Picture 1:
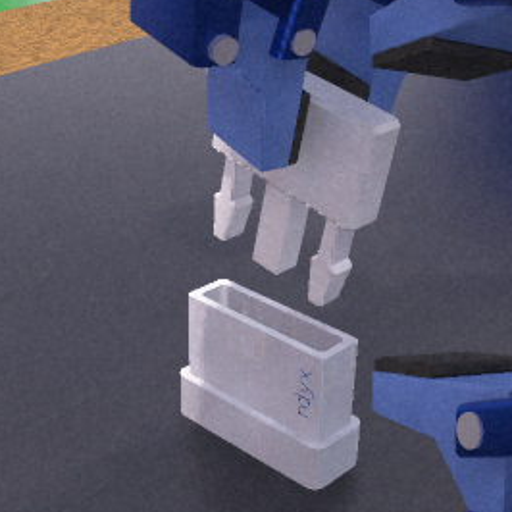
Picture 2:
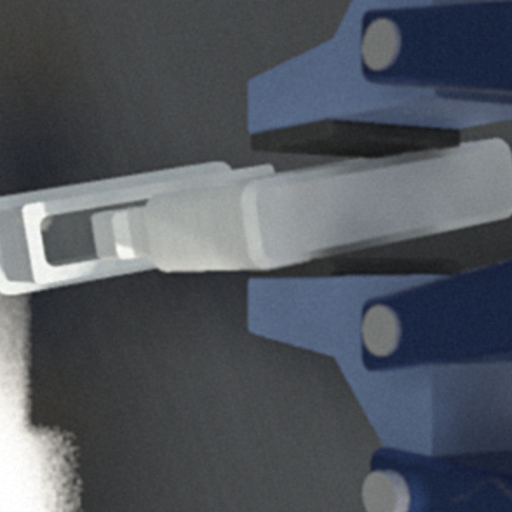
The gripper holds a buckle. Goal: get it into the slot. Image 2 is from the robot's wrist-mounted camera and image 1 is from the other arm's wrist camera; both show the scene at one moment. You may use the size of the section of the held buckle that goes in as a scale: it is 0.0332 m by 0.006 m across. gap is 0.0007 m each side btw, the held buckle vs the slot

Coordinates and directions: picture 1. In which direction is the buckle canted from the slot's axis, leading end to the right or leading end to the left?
left

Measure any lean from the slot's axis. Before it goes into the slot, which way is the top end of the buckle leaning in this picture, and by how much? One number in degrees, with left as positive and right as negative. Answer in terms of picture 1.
-8°

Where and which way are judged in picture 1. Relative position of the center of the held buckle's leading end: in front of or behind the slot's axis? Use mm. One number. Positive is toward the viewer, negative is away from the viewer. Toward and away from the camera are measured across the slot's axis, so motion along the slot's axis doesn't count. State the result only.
0.4

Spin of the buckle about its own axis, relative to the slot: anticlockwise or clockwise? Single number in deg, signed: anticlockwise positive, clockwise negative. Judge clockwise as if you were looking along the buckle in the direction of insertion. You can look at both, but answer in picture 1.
0

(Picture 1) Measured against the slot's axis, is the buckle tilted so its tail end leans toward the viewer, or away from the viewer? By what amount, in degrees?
toward, 9 deg

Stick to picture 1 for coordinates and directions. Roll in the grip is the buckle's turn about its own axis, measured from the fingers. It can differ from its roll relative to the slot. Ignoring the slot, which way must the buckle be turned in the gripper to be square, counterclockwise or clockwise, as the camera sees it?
It must be turned clockwise in the gripper.

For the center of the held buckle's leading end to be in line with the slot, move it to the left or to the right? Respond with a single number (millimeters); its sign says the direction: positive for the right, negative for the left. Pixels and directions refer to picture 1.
-0.5

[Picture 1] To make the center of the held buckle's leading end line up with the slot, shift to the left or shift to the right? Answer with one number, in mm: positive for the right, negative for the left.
-0.5
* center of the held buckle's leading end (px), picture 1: x=273, y=264
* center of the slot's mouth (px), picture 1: x=269, y=316
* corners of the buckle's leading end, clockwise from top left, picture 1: x=212, y=233, x=232, y=225, x=339, y=296, x=319, y=307
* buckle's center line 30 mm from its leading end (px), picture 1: x=301, y=131
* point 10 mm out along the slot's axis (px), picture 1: x=271, y=272
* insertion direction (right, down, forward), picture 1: [-0.01, 0.90, 0.44]
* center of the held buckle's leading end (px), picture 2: x=191, y=219
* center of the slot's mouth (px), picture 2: x=157, y=222
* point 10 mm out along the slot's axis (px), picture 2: x=180, y=220
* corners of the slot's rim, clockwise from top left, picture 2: x=37, y=217, x=262, y=178, x=270, y=228, x=46, y=269
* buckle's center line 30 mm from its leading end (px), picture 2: x=333, y=205
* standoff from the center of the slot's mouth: 12.1 mm
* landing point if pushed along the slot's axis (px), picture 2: x=161, y=221
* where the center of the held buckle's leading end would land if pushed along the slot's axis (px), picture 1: x=272, y=317

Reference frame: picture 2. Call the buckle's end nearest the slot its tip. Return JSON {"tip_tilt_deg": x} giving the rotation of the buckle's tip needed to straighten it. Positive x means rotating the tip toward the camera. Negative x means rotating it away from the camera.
{"tip_tilt_deg": -12}

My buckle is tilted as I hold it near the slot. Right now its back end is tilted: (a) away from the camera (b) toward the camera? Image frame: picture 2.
a
